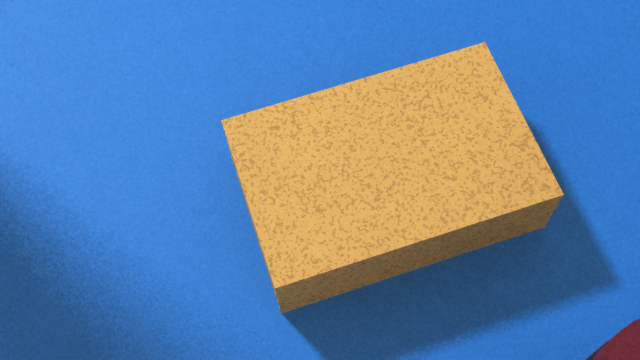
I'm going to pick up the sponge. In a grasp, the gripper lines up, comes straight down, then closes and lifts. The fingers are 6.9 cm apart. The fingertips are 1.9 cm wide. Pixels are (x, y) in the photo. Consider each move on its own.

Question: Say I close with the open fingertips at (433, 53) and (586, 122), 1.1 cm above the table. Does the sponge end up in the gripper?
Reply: No.

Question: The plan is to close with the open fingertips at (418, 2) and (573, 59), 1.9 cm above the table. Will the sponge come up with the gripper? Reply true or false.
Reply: false
